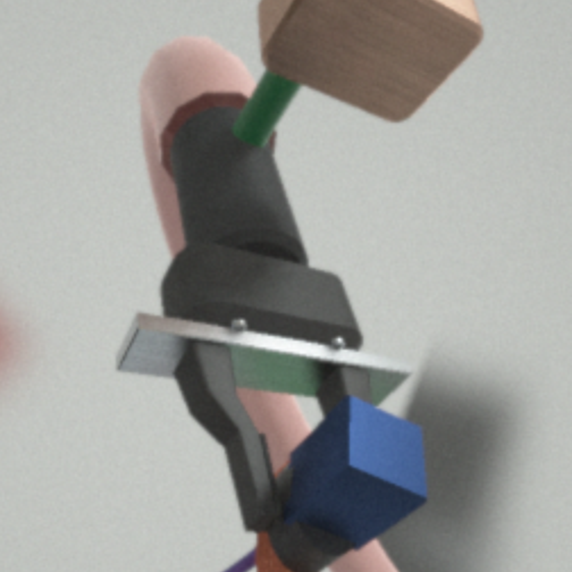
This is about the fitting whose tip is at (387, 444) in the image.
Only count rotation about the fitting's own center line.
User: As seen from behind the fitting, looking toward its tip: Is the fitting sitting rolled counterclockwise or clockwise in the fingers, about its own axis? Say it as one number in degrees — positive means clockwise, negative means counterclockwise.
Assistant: -19
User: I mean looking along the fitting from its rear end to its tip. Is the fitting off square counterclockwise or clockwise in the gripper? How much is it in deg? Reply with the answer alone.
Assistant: Counterclockwise, 19°
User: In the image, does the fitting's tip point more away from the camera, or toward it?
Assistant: Toward
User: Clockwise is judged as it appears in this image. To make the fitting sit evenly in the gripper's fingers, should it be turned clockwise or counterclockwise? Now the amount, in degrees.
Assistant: Counterclockwise, 19°
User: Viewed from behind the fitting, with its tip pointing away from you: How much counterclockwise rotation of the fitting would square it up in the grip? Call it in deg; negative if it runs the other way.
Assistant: -19
